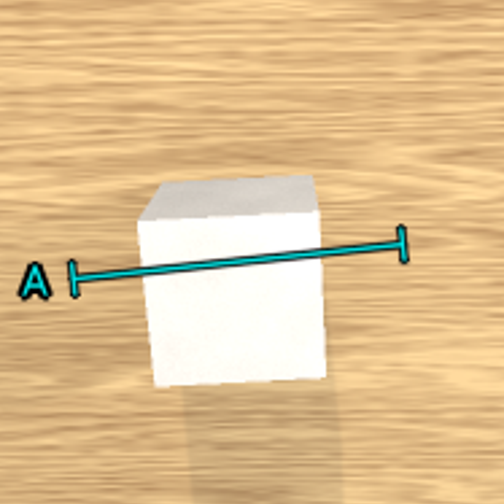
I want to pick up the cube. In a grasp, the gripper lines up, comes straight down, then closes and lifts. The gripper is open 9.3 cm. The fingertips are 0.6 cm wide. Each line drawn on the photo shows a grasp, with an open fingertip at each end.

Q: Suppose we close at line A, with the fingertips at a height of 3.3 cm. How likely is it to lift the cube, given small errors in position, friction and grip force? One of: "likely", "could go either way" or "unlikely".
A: likely
